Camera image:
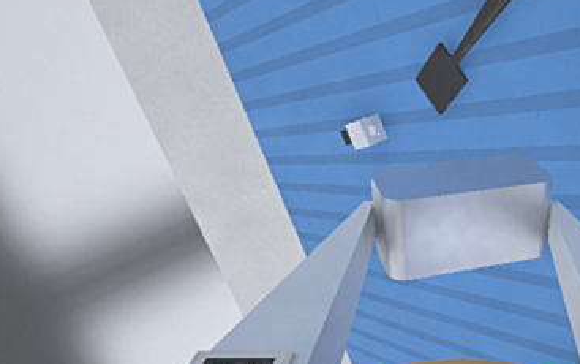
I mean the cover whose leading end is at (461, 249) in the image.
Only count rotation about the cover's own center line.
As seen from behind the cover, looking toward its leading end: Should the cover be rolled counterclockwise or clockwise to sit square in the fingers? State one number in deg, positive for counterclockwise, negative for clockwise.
-19
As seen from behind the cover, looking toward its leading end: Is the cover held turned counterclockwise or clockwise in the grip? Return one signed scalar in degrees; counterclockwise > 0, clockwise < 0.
19
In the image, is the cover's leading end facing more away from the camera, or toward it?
away
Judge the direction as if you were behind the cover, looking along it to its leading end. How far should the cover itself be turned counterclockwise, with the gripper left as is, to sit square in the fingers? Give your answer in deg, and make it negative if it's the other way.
-19
